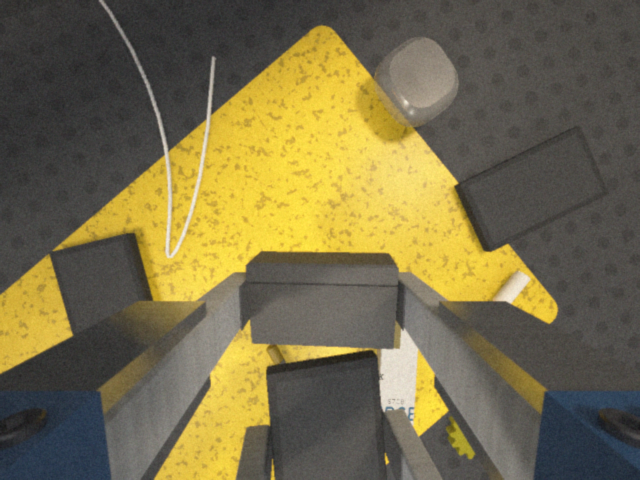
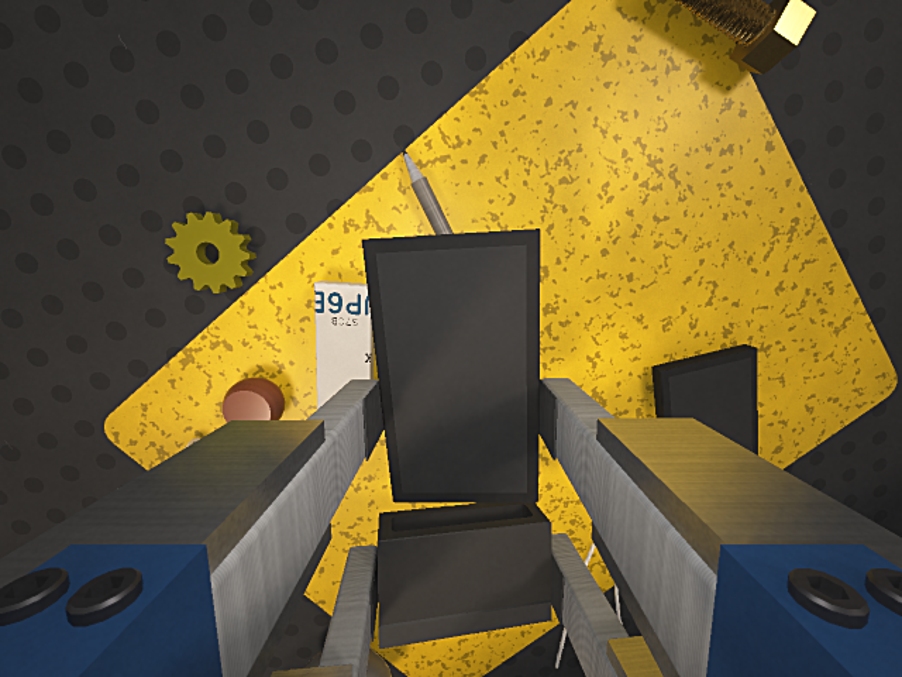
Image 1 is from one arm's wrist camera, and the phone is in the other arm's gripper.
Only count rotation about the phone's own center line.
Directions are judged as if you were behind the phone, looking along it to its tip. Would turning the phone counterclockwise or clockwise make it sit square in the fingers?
counterclockwise
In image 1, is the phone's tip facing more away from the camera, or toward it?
toward
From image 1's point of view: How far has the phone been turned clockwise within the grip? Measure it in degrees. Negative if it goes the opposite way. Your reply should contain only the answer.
-3
